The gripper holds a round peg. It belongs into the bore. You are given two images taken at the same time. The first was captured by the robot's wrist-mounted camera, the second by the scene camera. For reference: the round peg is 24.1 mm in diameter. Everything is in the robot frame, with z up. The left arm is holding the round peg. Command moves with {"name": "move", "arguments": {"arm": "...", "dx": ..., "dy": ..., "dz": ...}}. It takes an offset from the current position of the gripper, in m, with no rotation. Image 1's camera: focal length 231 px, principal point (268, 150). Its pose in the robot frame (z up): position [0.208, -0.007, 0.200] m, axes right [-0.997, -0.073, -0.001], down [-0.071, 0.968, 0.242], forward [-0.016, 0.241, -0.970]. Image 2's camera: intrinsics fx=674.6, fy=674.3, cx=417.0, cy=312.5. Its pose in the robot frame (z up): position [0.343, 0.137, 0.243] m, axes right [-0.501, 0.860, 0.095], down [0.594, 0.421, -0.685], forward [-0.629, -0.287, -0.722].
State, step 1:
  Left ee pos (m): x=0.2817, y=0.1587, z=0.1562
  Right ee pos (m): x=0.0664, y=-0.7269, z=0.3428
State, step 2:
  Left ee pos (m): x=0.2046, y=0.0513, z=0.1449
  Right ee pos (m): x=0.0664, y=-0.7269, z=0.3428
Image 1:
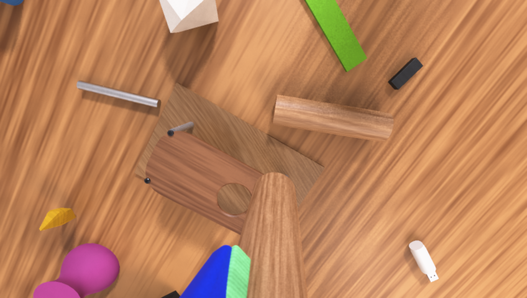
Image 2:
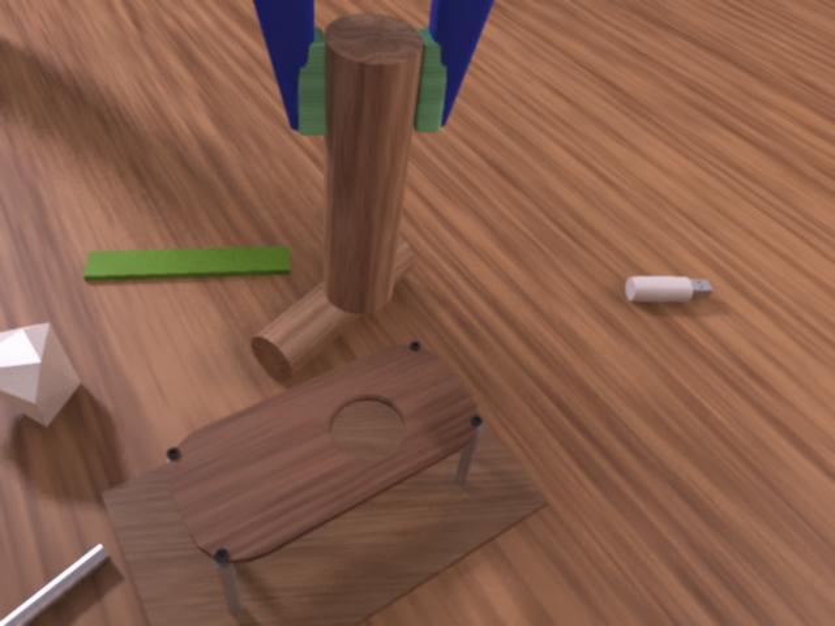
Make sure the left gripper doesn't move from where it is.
{"name": "move", "arguments": {"arm": "left", "dx": 0.0000, "dy": 0.0000, "dz": 0.0000}}

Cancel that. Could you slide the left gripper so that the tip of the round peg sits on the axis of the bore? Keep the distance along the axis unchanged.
{"name": "move", "arguments": {"arm": "left", "dx": 0.0270, "dy": 0.0234, "dz": 0.0000}}
